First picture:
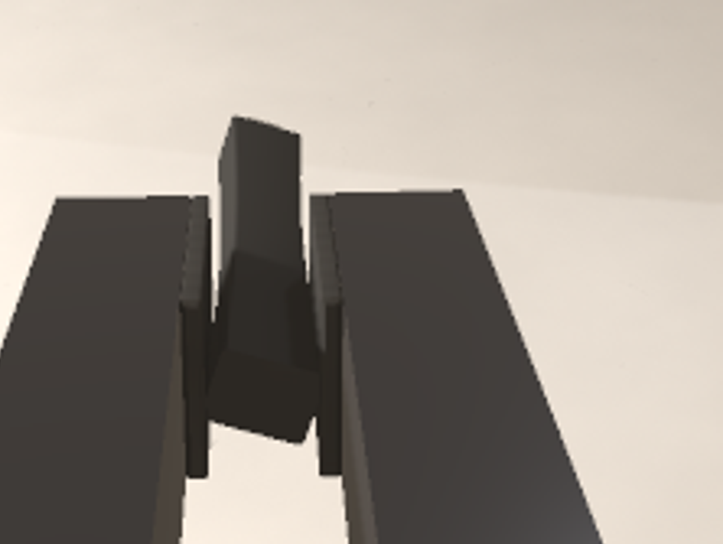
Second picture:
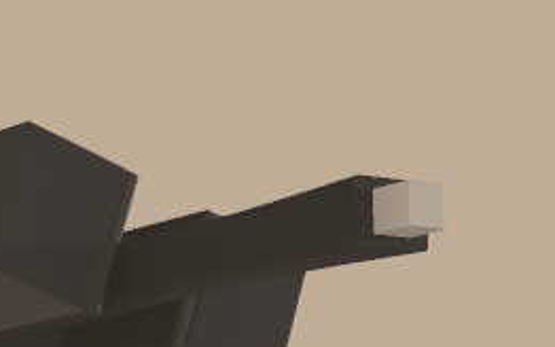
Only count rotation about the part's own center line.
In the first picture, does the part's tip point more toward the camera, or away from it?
Away

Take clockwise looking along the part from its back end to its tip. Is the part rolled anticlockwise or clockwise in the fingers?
Clockwise
